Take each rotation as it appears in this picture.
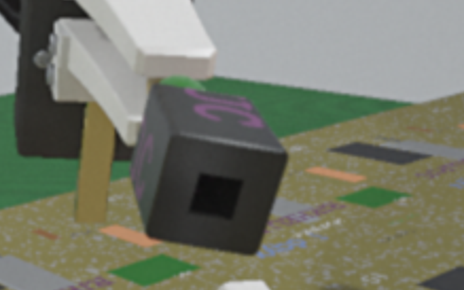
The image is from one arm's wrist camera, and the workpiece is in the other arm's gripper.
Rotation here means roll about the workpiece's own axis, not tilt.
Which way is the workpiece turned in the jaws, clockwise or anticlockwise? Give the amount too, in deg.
6° clockwise
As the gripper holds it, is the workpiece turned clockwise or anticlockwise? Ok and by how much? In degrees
6° clockwise
